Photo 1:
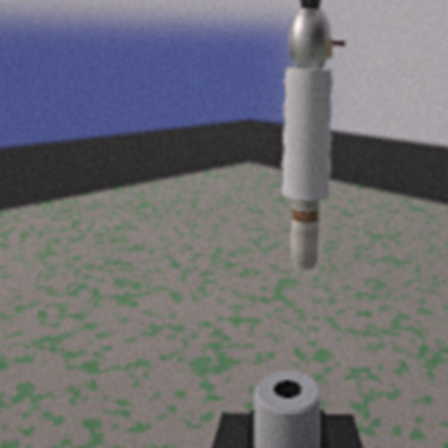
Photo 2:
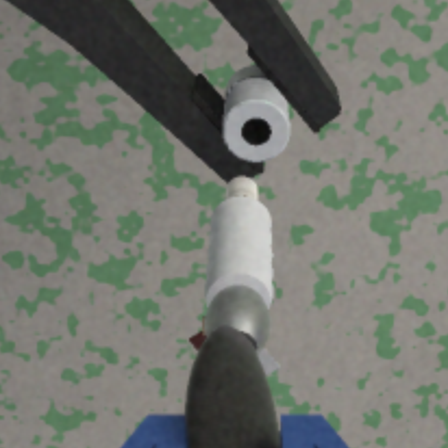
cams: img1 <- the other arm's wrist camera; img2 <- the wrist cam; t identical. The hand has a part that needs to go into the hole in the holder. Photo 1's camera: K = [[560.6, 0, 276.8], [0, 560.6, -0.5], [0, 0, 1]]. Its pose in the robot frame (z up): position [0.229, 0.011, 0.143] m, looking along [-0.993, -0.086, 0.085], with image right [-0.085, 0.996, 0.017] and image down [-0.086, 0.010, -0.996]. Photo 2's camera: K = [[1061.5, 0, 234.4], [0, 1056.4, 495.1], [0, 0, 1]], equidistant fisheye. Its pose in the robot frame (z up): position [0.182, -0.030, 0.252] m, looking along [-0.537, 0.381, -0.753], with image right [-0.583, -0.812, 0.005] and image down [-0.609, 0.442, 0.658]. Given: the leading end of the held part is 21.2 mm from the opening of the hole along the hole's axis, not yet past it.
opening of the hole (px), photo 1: [287, 389]
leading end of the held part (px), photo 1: [304, 265]
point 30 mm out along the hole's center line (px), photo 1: [288, 215]
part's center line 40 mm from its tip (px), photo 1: [309, 38]
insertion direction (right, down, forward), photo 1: [0.00, 1.00, -0.04]
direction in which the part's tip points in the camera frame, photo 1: [-0.03, 1.00, -0.06]
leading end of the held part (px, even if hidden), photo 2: [242, 187]
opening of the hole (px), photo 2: [256, 131]
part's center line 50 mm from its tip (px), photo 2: [236, 370]
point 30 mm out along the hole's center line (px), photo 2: [256, 198]
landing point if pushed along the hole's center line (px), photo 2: [243, 141]
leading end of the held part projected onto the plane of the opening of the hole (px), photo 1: [304, 389]
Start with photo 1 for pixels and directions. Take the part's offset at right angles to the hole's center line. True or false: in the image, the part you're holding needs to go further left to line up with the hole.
True
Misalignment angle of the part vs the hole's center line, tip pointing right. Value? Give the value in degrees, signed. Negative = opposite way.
-1
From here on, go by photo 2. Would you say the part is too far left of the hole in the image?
Yes
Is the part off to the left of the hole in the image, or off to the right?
It's off to the left.
